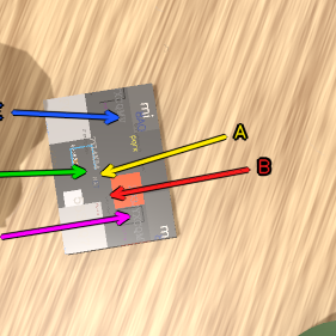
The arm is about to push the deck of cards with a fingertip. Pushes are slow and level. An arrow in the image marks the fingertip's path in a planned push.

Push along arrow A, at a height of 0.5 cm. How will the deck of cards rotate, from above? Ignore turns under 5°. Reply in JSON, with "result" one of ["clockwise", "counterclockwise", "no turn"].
{"result": "no turn"}
